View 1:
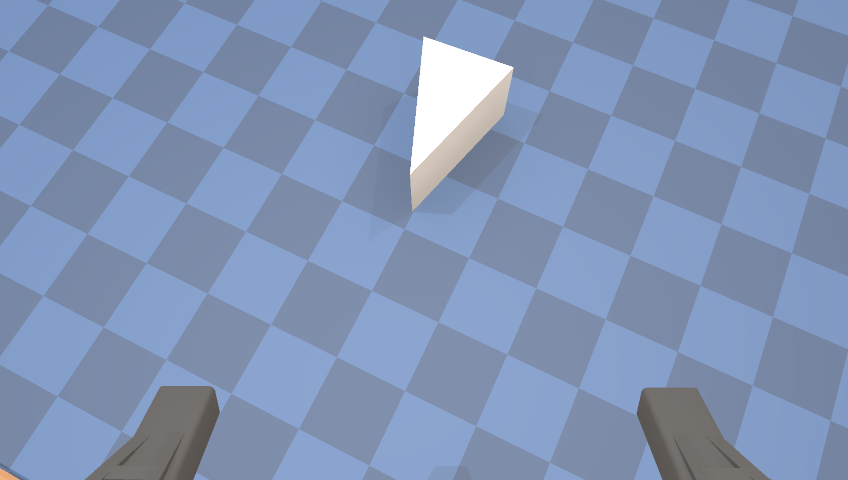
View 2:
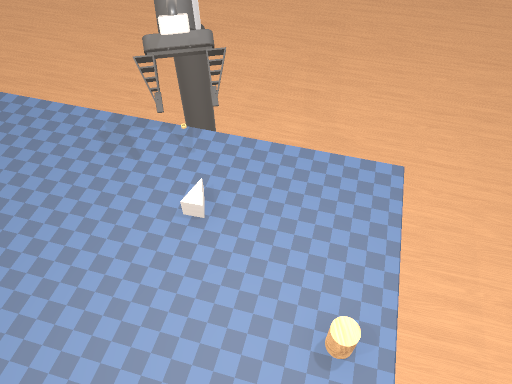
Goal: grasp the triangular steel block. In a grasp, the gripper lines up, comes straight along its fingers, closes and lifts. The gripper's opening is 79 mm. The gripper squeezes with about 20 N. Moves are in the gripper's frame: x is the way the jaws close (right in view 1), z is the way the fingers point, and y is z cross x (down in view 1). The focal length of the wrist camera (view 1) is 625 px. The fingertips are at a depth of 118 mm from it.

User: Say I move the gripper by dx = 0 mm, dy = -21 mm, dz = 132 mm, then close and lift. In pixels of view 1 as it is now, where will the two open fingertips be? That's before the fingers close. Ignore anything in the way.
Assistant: [316, 90] and [538, 90]

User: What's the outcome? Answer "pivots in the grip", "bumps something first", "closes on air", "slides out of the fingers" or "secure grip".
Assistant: closes on air
